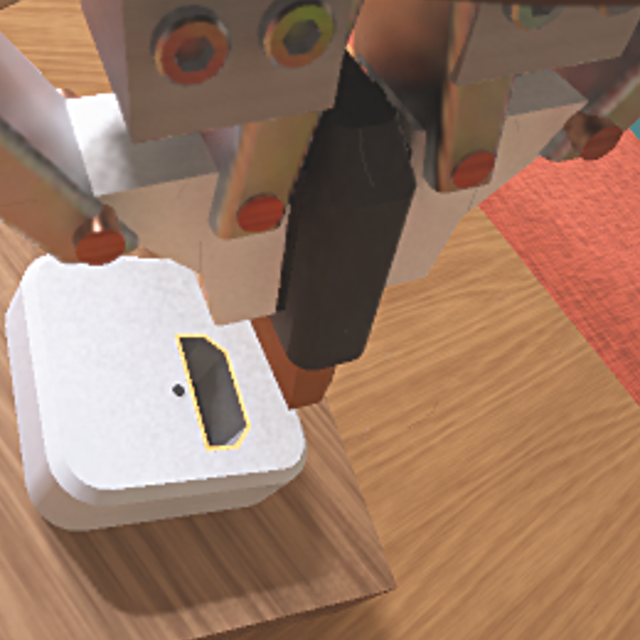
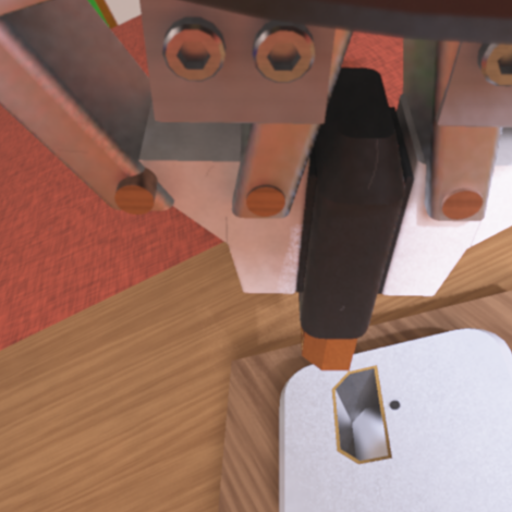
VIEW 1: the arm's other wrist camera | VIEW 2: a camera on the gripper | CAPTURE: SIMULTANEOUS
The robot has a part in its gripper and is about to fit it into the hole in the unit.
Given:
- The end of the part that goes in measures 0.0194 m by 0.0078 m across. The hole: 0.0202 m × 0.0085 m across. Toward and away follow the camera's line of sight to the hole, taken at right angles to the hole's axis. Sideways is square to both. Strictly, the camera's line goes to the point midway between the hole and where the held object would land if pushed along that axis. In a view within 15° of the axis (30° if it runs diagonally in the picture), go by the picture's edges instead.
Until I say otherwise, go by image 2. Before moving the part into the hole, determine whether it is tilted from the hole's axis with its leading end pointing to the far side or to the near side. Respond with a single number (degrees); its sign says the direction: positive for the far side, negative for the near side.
16
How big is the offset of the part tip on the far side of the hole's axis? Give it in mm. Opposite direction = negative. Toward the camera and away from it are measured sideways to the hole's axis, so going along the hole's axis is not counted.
4.1
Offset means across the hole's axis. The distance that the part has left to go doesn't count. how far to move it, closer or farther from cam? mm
closer, 4.1 mm
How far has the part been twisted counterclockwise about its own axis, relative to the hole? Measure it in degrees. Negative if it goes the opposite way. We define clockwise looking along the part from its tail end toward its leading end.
0
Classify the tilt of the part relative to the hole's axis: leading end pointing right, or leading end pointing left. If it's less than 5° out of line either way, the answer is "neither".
Left
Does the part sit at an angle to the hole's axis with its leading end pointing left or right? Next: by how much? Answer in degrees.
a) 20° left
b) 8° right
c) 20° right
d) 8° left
a
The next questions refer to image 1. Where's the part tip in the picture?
[288, 348]
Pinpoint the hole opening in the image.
[214, 389]
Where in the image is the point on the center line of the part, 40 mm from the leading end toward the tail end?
[328, 127]
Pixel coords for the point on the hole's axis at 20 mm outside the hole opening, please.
[274, 329]
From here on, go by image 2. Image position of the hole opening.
[358, 413]
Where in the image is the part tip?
[321, 324]
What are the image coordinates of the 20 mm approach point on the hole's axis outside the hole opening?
[326, 346]
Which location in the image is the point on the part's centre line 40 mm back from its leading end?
[353, 139]
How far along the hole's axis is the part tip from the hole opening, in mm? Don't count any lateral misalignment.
21.4 mm
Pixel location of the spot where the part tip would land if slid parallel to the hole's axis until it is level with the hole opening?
[356, 396]
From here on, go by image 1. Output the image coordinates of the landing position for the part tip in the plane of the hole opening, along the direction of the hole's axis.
[222, 411]
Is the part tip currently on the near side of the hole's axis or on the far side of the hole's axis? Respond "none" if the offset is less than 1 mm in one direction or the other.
Near side
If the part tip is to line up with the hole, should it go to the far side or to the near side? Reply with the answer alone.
Far side
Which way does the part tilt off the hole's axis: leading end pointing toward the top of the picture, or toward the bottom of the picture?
Down
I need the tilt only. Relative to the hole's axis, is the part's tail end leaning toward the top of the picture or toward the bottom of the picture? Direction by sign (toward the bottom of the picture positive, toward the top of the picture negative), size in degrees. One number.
-21
